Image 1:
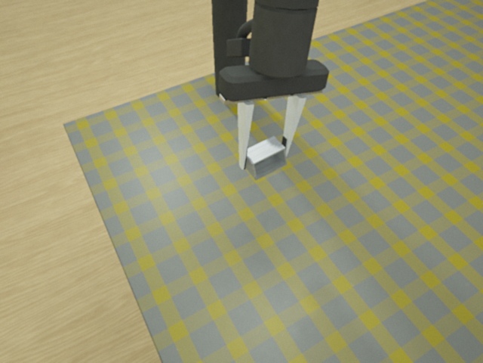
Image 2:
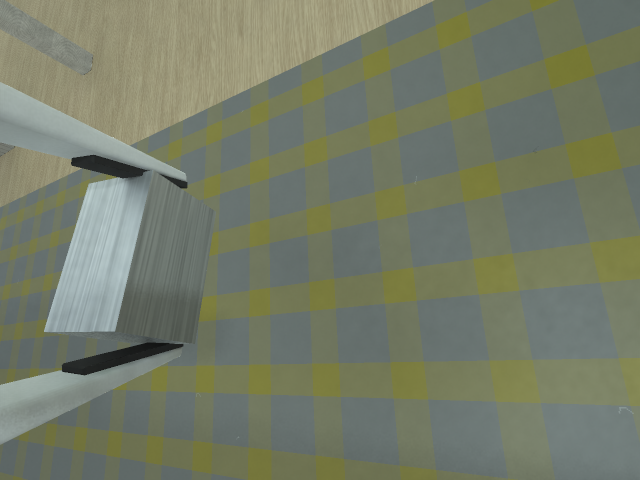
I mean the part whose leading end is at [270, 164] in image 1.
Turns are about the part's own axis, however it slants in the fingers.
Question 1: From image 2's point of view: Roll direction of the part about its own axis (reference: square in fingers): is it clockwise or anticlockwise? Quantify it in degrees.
17° clockwise
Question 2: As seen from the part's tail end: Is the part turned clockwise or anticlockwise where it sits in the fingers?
clockwise
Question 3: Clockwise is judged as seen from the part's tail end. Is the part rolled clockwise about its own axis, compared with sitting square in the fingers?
yes
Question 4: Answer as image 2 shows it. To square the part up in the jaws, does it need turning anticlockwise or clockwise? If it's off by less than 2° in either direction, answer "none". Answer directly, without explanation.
anticlockwise
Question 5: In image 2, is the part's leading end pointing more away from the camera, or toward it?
away
